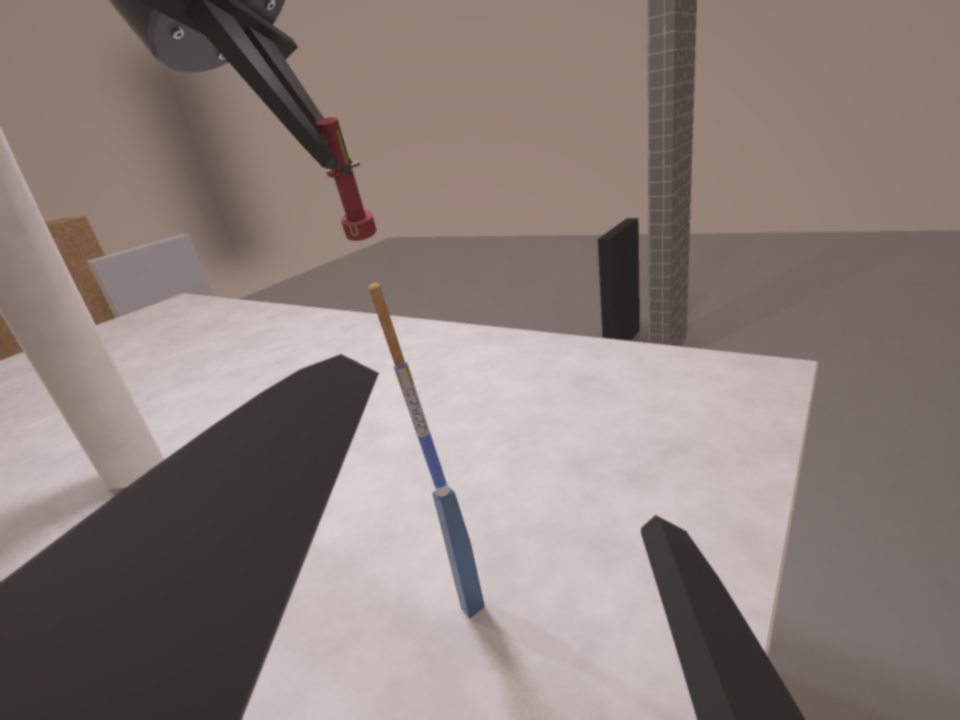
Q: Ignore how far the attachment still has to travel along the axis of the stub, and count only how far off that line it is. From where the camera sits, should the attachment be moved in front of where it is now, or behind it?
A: in front
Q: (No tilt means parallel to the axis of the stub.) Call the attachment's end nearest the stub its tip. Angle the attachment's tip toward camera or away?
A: toward
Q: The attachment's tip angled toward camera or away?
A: away
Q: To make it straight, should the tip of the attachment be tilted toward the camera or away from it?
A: The tip should be tilted 15° toward the camera.
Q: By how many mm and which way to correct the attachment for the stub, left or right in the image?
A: 3 mm left
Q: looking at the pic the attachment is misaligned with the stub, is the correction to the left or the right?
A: to the left
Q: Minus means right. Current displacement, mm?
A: -3 mm
